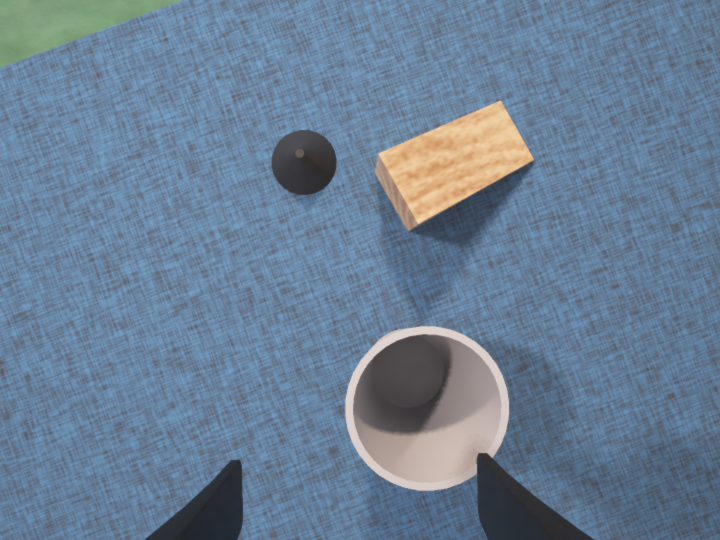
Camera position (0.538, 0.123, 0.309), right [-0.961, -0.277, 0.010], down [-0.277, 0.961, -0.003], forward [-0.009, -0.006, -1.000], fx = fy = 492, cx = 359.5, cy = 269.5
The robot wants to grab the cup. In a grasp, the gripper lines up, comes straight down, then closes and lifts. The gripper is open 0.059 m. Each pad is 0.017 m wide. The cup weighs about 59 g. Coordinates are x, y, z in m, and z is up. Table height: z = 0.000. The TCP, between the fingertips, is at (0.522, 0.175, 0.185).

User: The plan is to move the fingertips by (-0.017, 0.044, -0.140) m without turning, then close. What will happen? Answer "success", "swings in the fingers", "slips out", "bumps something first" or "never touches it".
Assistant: bumps something first
